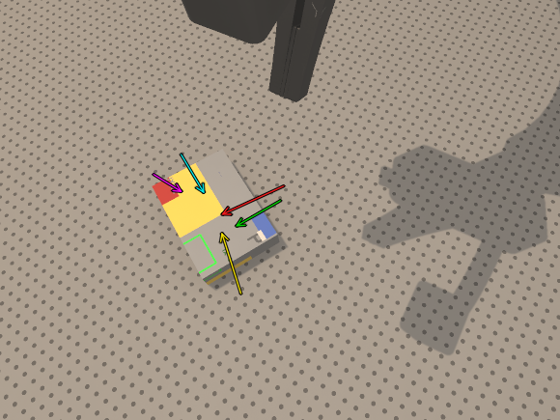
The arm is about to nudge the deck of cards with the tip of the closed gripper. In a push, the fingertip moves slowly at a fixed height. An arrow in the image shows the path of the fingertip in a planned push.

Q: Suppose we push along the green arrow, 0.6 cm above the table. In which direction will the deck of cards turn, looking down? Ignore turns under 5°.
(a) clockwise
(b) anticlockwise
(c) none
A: a
